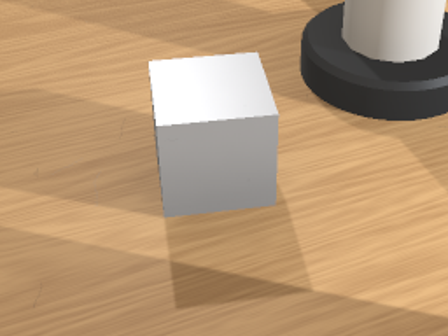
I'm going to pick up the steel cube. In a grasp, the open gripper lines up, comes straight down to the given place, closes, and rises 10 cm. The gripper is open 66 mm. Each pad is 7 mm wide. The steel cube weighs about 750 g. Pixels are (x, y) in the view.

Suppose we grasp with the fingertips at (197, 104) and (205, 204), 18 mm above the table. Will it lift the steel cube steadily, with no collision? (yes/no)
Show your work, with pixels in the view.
Way in: clear.
The fingers overlap it by 28 mm from their tips.
Width at the pads: 46 mm
Once gripped, the pads press on it head-on.
Weight: about 750 g
Center of mass: (211, 132), 5 mm horizontally from the middle of where it's gripped
The pads can hold that.
Answer: yes
